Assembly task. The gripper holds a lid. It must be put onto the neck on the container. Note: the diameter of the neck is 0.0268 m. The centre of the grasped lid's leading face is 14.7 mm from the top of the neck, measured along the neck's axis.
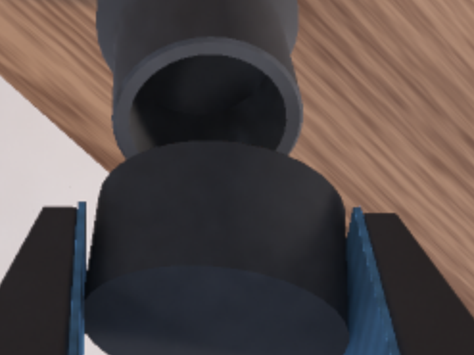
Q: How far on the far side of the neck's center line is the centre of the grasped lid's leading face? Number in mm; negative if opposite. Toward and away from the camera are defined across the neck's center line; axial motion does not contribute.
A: 4.1
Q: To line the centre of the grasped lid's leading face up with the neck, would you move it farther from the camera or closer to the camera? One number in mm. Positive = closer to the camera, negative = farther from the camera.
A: 4.1
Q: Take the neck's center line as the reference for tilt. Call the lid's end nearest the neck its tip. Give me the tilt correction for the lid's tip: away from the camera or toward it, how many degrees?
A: Away from the camera, 18°
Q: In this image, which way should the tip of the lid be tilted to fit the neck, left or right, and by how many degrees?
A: Left, 9 degrees
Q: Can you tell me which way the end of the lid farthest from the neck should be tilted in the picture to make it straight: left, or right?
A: Right
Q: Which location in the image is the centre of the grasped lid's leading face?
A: x=220, y=211
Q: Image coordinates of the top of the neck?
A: x=207, y=121
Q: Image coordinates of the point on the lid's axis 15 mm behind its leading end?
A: x=213, y=318
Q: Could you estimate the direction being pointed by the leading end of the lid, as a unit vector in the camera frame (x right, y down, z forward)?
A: [0.12, -0.75, 0.65]
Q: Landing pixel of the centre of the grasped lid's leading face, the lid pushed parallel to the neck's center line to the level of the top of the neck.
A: x=212, y=145
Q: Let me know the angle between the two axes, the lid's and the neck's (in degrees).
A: 20°
